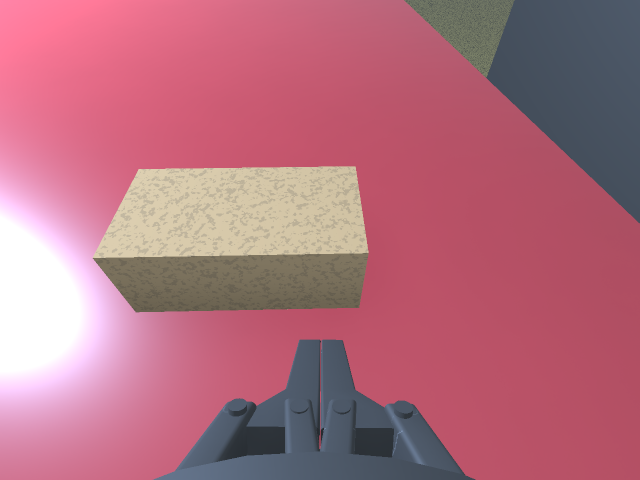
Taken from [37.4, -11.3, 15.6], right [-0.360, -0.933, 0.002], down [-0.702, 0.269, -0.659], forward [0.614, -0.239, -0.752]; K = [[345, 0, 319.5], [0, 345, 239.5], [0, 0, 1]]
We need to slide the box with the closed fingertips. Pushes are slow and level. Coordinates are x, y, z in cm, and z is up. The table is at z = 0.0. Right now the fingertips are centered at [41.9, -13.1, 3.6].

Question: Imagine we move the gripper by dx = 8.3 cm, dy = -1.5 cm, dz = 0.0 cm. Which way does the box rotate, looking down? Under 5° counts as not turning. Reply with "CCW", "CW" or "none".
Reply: CCW
